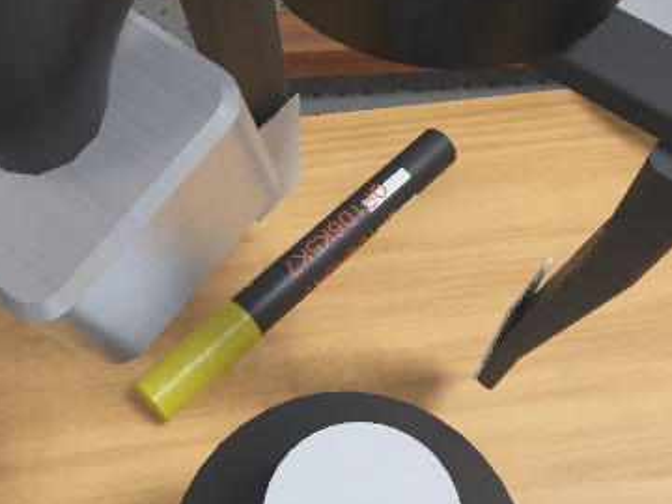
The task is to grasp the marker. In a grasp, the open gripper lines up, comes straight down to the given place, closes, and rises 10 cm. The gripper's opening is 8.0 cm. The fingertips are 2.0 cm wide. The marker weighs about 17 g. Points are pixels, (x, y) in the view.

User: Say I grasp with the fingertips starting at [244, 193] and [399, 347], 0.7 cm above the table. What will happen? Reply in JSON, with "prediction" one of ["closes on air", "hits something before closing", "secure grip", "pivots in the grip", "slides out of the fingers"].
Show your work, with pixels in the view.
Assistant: Way in: clear.
The fingers overlap it by 0.9 cm from their tips.
Width at the pads: 1.6 cm
Once gripped, the pads press on it head-on.
Weight: about 17 g
Center of mass: [307, 263], 0.2 cm horizontally from the middle of where it's gripped
The pads can hold that.
Answer: {"prediction": "secure grip"}
